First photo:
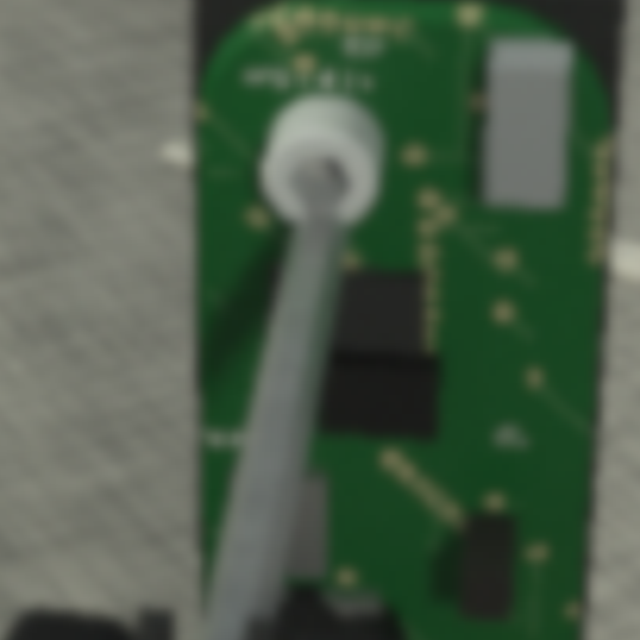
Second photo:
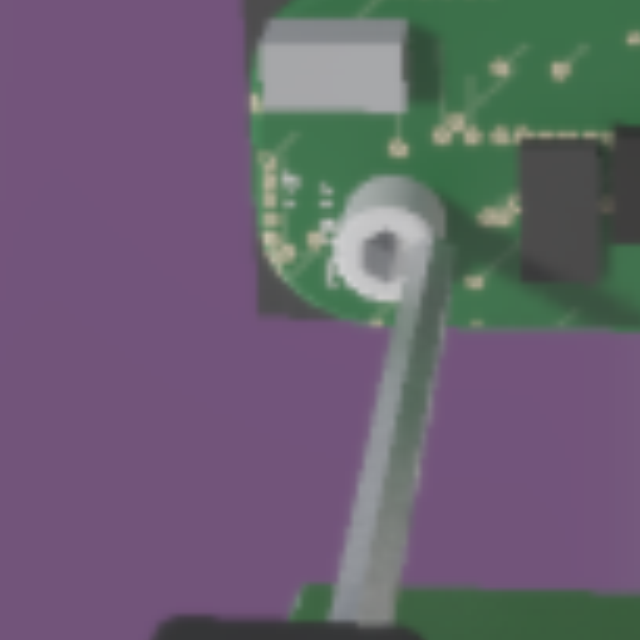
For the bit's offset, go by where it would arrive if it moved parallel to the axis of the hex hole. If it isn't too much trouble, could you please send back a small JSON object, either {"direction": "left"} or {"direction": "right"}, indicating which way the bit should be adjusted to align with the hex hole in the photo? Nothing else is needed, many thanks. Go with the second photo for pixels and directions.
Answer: {"direction": "left"}
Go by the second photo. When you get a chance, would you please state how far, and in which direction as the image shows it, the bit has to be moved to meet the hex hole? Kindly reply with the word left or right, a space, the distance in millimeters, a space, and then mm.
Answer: left 3 mm
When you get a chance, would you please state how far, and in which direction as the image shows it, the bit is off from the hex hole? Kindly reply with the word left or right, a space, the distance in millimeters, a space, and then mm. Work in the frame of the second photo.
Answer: right 3 mm
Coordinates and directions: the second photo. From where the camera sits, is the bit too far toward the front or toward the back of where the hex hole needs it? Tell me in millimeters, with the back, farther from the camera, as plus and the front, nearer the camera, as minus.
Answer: -1 mm
